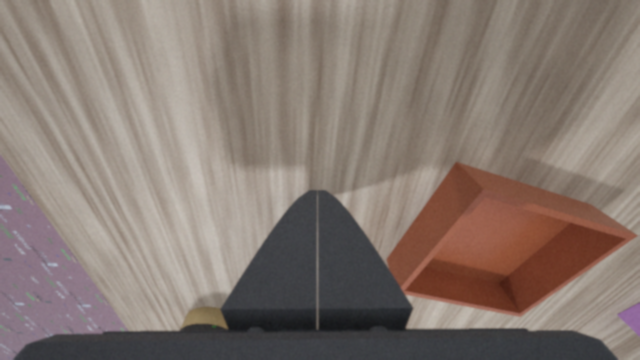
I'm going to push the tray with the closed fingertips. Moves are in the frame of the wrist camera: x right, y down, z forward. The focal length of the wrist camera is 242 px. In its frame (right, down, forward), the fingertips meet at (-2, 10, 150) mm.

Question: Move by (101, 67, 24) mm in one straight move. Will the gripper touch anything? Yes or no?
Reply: Yes
